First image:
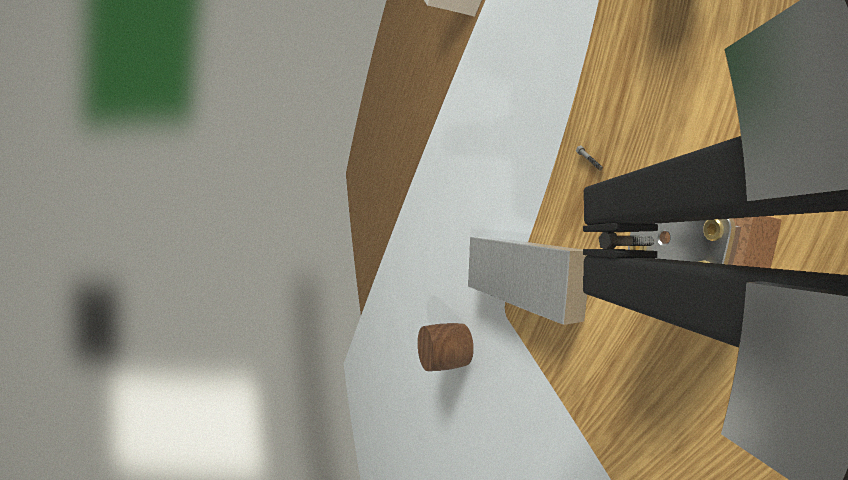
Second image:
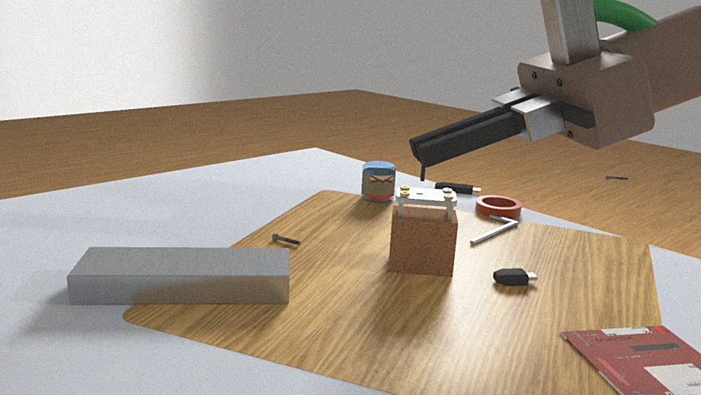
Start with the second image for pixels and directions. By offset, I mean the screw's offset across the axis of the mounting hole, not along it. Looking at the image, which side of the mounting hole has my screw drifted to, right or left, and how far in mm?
Right, 1.0 mm
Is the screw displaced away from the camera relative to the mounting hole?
No
